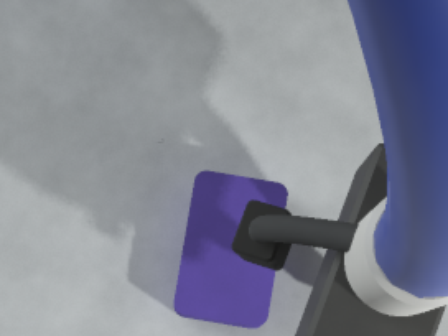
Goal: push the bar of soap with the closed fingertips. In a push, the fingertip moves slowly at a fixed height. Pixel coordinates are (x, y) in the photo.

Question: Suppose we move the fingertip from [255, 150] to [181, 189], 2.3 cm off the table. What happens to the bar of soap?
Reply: It slides, and turns counterclockwise by about 25° (seen from above).
